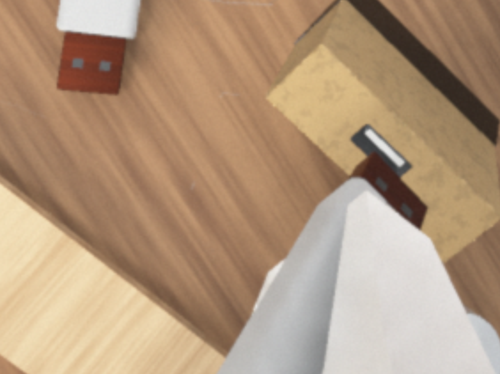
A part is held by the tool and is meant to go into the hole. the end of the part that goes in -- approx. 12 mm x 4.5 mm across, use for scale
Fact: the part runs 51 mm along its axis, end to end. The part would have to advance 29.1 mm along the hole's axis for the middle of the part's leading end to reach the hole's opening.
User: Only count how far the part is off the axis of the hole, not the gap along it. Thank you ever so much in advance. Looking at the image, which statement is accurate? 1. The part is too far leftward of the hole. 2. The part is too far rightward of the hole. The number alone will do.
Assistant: 2
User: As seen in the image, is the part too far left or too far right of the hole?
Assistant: Too far right
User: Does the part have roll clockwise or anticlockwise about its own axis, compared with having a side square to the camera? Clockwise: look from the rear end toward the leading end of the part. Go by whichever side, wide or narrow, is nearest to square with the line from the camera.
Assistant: Clockwise
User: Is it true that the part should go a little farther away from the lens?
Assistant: Yes
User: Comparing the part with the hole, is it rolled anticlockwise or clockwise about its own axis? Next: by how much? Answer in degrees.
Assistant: 0 deg
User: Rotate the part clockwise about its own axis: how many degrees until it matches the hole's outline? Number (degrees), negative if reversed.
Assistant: 0
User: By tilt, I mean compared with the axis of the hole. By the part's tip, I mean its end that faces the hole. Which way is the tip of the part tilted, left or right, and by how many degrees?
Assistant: Right, 8 degrees
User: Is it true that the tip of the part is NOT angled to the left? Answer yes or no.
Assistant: yes
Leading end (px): (391, 186)
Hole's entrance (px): (381, 152)
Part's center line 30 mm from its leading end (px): (335, 314)
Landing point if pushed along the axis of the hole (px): (403, 106)
